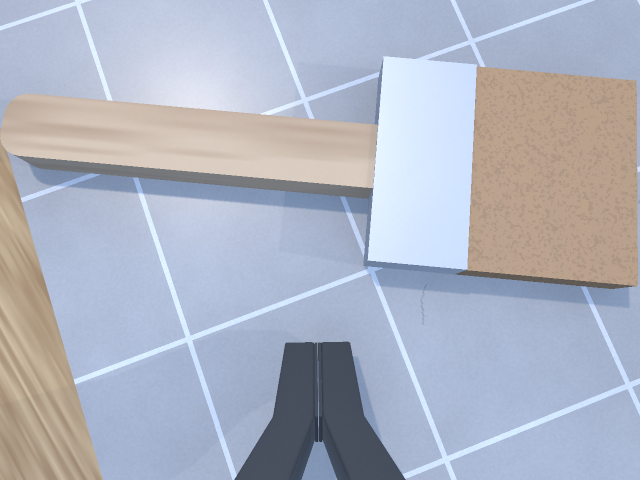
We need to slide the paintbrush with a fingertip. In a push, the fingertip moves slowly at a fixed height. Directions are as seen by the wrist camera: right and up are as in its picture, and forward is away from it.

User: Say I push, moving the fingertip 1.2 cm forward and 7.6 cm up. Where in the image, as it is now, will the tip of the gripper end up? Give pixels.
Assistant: (317, 87)

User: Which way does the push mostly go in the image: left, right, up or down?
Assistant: up

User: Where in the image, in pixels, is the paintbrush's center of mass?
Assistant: (390, 164)

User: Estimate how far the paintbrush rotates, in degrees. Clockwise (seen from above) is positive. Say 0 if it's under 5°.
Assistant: 22
